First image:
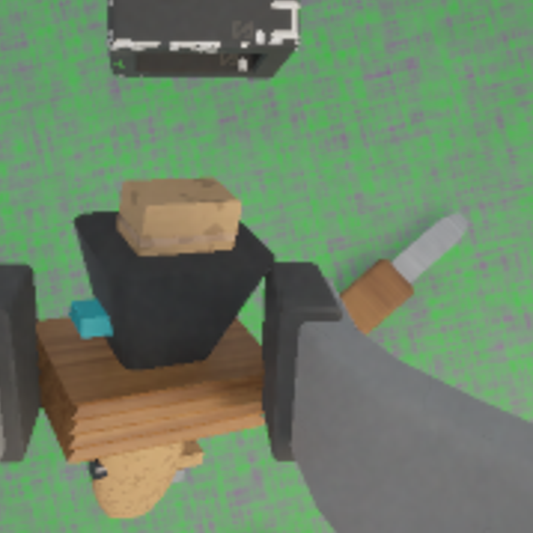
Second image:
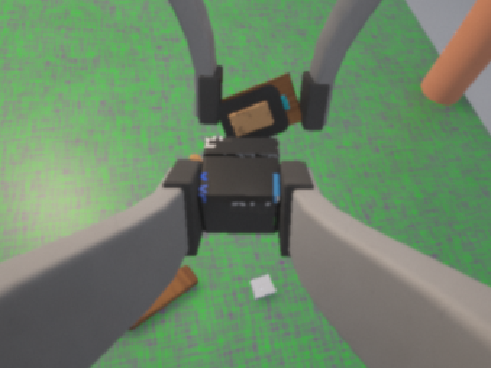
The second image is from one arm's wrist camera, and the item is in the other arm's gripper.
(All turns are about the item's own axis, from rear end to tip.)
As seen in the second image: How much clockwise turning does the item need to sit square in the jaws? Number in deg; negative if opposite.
25
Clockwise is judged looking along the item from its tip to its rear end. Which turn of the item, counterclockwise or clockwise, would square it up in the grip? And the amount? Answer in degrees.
clockwise, 25°
